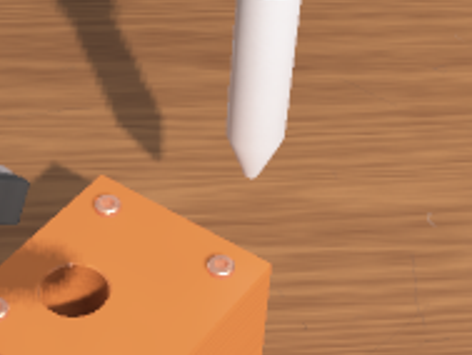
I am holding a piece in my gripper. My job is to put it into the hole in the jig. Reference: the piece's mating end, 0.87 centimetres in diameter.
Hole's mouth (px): (74, 289)
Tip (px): (250, 173)
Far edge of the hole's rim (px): (76, 263)
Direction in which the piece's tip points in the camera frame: [-0.02, 0.71, 0.70]

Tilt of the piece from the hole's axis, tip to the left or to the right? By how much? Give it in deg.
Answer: Left, 1 deg

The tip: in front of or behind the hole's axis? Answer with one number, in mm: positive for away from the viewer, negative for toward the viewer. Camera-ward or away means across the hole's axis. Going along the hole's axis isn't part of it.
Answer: 15.2

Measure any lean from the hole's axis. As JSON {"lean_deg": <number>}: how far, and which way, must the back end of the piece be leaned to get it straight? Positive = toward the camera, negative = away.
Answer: {"lean_deg": 4}

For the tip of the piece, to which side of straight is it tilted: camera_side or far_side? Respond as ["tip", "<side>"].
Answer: ["tip", "camera_side"]
